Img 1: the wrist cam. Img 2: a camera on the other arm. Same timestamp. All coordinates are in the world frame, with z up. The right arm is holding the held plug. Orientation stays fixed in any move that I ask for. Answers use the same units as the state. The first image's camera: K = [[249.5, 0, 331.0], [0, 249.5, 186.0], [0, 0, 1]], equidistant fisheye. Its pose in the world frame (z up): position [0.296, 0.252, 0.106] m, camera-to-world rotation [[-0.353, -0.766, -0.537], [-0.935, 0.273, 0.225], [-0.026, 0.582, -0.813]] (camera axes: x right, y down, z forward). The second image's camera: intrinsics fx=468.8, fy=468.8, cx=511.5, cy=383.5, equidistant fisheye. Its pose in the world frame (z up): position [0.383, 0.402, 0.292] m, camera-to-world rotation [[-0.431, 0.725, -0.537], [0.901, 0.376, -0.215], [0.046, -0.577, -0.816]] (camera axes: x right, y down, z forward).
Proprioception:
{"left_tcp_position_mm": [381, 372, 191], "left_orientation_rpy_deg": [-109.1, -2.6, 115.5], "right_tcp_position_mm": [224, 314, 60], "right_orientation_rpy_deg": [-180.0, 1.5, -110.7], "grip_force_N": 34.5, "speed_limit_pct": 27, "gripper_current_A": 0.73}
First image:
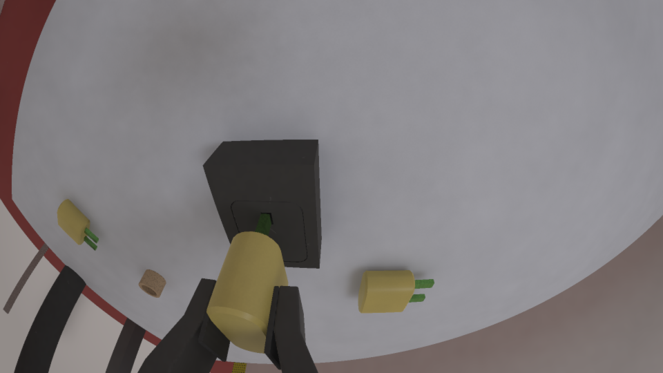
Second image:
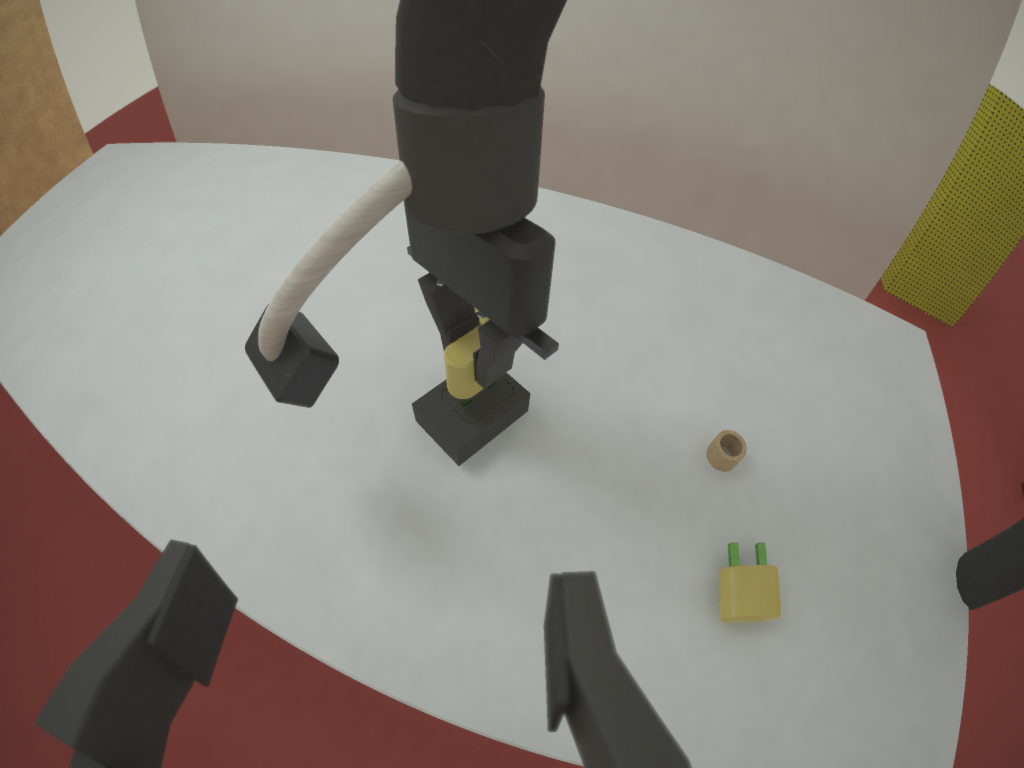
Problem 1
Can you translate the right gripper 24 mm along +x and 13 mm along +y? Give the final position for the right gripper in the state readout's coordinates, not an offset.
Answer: [248, 327, 60]
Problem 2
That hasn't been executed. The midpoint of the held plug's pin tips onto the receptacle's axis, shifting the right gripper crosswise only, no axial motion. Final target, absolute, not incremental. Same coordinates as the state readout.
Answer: [224, 314, 60]
